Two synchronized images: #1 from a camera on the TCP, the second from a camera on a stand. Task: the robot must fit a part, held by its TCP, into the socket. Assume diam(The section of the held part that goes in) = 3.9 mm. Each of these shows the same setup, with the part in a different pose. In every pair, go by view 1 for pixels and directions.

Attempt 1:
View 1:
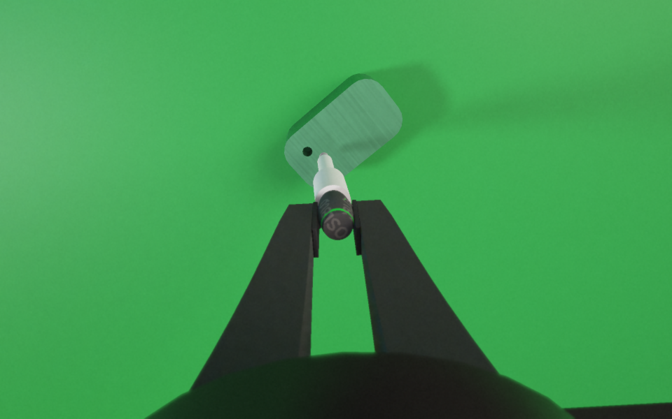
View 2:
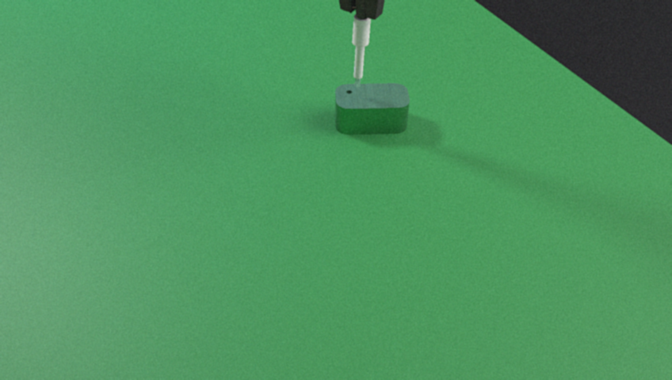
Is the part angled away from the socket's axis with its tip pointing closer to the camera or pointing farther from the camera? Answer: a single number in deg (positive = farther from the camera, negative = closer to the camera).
1

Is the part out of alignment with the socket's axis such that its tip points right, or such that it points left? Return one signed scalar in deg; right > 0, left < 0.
-1

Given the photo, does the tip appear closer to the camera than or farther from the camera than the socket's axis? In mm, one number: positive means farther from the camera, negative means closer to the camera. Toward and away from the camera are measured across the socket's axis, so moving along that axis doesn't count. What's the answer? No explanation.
0.3

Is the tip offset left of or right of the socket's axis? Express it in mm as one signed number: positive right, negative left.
6.9
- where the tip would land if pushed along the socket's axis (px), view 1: (323, 151)
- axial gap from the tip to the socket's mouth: 8.3 mm

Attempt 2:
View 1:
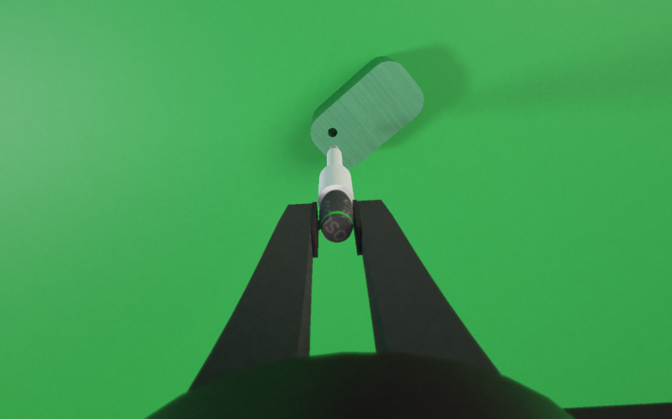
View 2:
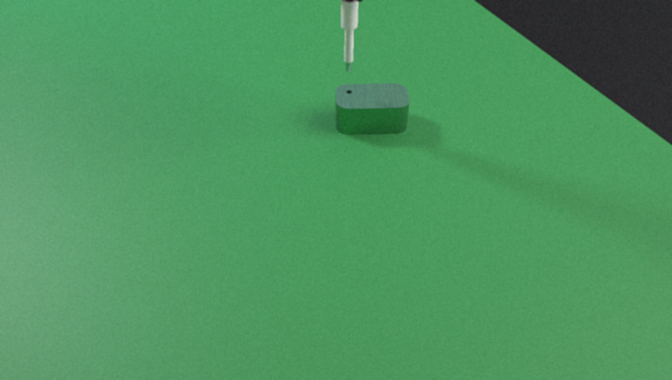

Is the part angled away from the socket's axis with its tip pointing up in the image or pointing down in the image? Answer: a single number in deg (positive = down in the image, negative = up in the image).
0

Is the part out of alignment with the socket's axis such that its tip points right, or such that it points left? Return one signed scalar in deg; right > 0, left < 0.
1

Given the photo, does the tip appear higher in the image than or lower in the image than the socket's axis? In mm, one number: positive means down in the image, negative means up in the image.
2.0

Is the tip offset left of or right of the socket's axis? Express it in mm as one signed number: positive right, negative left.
0.3
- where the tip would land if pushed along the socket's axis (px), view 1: (333, 136)
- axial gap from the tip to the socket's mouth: 19.7 mm

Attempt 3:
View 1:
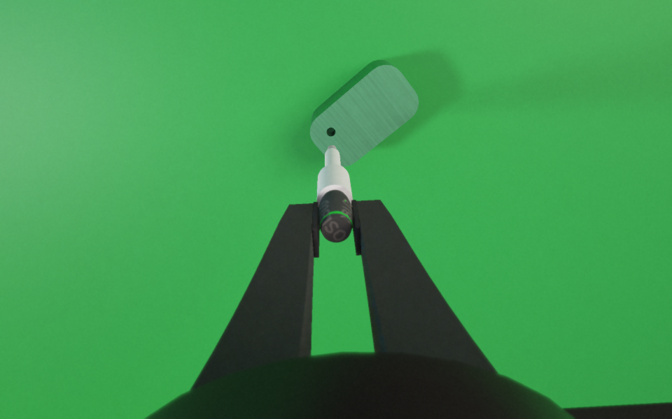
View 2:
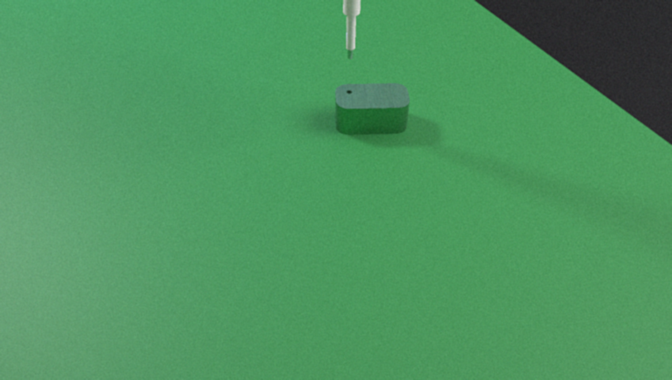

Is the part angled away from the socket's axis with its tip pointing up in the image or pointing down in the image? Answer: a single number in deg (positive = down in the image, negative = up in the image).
0

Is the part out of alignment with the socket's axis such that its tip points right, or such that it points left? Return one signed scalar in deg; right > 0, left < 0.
0

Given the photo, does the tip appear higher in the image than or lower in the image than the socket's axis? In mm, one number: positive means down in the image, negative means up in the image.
0.0

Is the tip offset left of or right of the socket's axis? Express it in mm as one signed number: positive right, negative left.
0.0
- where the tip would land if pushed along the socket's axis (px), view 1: (331, 132)
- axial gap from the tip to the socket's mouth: 28.7 mm

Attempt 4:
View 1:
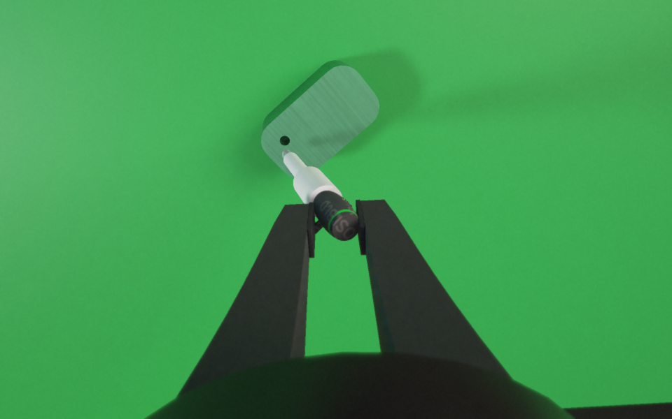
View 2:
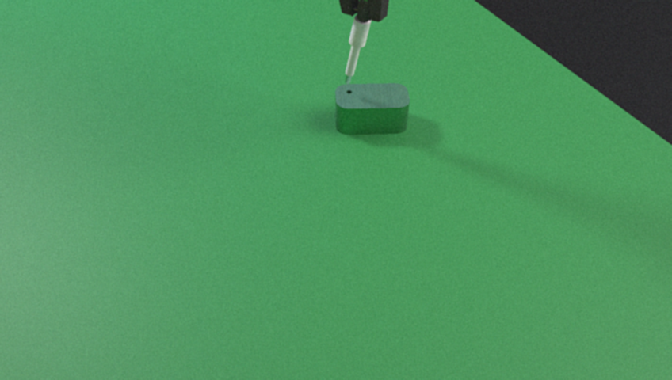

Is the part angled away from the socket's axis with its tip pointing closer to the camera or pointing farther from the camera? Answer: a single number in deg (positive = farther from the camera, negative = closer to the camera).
0

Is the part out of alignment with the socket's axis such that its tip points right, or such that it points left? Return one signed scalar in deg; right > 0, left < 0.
-11

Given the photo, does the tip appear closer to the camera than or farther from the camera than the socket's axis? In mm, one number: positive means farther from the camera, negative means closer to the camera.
2.9

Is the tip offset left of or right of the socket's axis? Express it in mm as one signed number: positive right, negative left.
0.2
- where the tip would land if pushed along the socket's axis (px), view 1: (285, 147)
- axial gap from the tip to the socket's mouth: 10.3 mm
